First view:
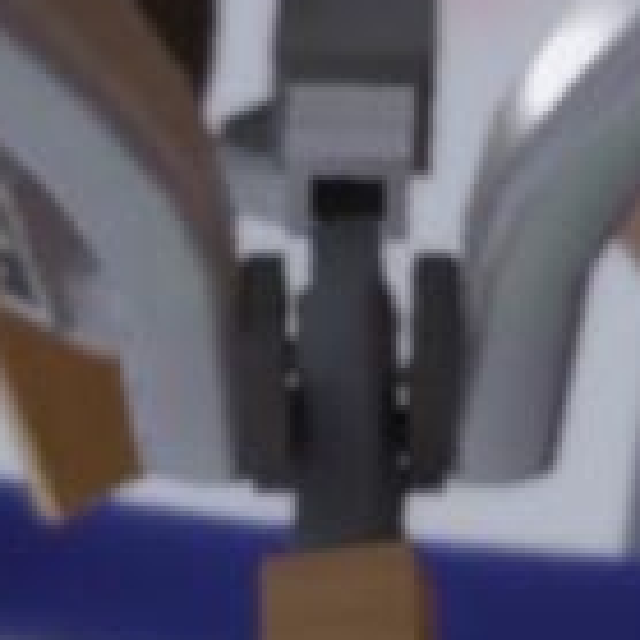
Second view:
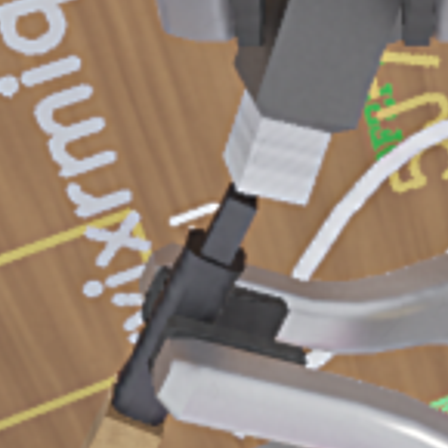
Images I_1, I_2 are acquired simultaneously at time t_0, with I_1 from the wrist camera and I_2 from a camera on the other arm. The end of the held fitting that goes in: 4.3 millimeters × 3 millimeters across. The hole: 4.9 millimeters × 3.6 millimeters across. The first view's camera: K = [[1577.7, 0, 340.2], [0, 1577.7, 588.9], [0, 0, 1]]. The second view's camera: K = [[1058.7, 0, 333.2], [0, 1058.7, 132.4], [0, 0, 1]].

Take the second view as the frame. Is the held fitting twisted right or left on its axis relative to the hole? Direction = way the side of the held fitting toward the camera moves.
Left

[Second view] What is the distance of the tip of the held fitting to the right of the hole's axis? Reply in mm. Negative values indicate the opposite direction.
-1

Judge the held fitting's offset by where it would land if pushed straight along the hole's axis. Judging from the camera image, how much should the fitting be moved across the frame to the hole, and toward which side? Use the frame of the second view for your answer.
1 mm toward the right

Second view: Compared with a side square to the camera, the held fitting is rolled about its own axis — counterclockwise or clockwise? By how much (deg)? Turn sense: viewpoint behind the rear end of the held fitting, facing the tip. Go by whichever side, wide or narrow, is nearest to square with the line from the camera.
Can't tell exactly from this view: probably between 36.0° clockwise and 4.0° clockwise. A closer look or another angle would help.

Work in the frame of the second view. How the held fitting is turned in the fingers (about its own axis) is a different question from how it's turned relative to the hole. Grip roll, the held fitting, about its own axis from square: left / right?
Left

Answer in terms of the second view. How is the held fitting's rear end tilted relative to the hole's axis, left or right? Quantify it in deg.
Left, 7.4°

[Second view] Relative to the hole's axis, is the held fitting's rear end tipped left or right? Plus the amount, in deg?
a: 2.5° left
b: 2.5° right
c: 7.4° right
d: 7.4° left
d

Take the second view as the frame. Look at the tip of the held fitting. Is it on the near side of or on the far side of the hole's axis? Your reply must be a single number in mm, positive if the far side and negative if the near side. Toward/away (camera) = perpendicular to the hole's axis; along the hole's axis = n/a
0

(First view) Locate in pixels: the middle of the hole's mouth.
(347, 199)

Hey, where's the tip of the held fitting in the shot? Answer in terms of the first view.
(346, 236)

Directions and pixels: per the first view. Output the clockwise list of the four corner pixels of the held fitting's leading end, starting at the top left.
(307, 225), (375, 213), (385, 247), (319, 258)

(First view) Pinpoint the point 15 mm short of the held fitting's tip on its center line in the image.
(349, 428)

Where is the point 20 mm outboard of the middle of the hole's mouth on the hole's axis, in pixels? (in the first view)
(333, 430)

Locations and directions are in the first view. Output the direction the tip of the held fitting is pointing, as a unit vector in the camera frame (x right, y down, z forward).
[-0.01, -0.85, 0.52]

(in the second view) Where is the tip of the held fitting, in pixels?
(244, 195)

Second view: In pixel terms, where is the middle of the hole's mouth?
(263, 180)

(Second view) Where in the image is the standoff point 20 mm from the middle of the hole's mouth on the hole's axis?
(202, 358)

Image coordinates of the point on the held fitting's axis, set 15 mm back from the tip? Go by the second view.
(180, 322)

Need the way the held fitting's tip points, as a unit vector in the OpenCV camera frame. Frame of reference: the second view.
[0.44, -0.85, -0.29]

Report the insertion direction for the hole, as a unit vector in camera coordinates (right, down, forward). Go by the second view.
[0.32, -0.90, -0.29]

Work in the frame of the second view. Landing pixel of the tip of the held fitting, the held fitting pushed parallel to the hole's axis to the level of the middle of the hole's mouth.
(250, 177)

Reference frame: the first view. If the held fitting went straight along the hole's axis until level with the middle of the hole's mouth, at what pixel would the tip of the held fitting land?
(348, 216)
